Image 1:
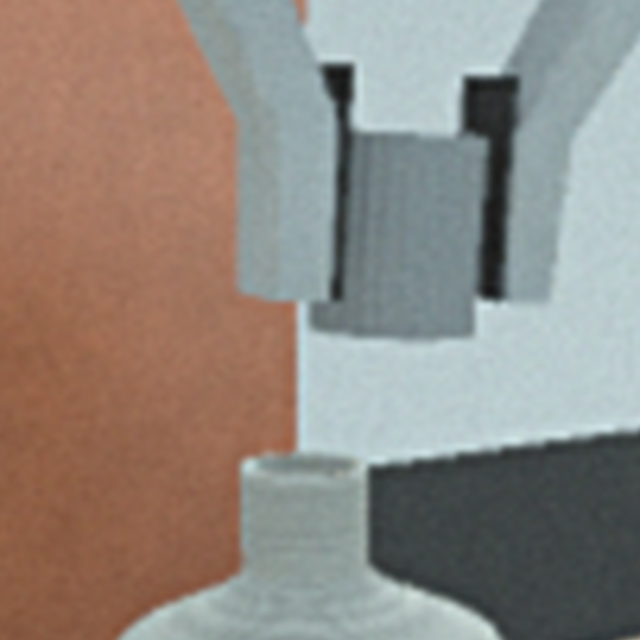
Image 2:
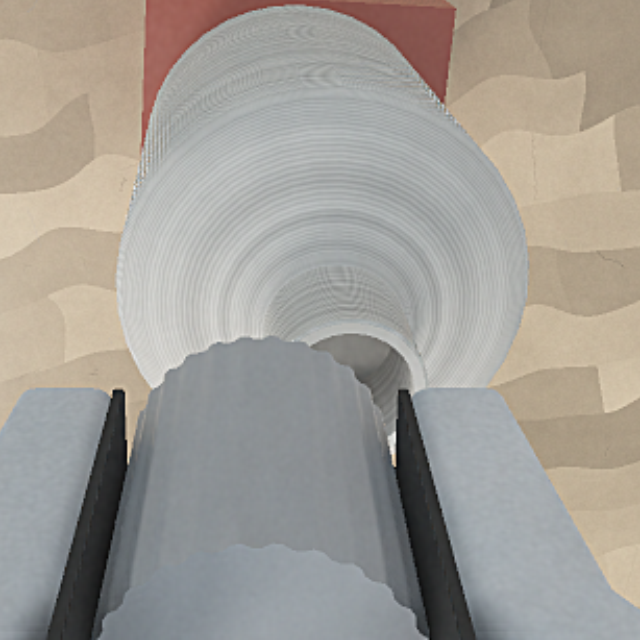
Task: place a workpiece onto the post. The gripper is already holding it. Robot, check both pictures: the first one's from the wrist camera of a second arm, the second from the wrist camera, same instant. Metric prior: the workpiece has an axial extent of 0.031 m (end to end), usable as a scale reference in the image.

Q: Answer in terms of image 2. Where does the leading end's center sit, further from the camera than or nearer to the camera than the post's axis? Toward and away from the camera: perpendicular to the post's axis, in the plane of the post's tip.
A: nearer
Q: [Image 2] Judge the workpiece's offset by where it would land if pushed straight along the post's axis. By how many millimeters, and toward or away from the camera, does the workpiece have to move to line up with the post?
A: 8.1 mm away from the camera.
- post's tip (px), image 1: (304, 464)
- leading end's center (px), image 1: (390, 330)
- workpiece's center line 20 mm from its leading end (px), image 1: (398, 201)
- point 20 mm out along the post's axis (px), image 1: (304, 337)
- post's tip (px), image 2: (348, 393)
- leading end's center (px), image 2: (260, 450)
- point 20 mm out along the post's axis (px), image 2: (372, 493)
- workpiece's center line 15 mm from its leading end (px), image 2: (260, 548)
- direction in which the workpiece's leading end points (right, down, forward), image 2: [0.00, -0.29, 0.96]
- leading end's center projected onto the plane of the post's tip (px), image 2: (253, 349)
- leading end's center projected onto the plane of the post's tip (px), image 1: (389, 465)
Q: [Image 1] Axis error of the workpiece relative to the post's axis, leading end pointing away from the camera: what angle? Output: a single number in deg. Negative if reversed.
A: -1
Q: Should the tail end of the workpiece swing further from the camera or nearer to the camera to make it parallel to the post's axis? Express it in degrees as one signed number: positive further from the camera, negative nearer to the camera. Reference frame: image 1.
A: -1
